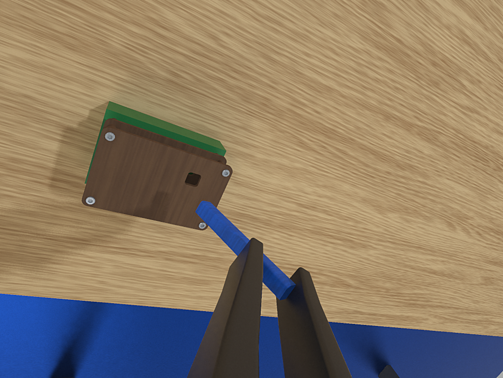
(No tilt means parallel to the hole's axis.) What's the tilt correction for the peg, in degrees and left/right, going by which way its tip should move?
20° right

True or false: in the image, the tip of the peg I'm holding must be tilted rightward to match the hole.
True

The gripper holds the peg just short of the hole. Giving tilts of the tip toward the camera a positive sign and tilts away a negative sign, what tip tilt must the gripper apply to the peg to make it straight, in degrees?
-17°

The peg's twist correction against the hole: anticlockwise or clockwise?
The twist correction is anticlockwise.
